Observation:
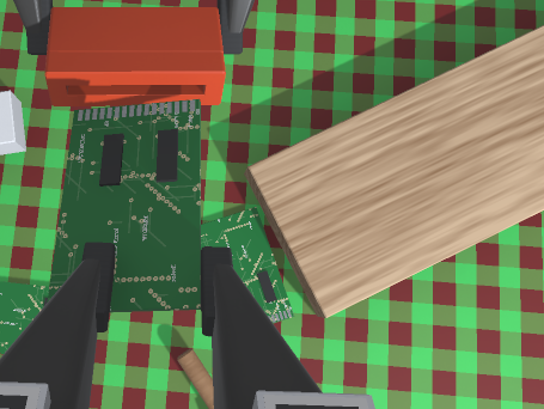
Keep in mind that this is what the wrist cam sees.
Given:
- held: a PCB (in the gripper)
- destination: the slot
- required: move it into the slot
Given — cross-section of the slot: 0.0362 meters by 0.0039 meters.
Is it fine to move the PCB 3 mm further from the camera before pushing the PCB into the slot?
Not yet. That move goes the wrong way. Tilt the PCB's back end 3.6° to the right, pivoting on its leading end. Twist it 11.7° clockwise, as seen from its back end. Move the PCB 3 mm nearer to the camera. Then push it straight in.

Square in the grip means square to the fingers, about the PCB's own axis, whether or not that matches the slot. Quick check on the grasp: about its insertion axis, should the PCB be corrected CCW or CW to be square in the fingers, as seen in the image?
CW

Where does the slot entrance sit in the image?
(136, 90)

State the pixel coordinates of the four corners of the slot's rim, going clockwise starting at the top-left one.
(66, 85), (205, 85), (204, 94), (67, 95)

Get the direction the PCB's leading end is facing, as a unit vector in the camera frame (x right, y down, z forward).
[0.03, -0.86, 0.52]

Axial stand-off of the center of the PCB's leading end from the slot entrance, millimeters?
3 mm

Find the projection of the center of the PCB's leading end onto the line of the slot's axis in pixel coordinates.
(136, 98)

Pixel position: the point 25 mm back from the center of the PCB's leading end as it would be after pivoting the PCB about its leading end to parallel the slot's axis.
(137, 187)

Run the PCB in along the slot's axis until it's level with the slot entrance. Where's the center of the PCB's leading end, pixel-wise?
(136, 97)
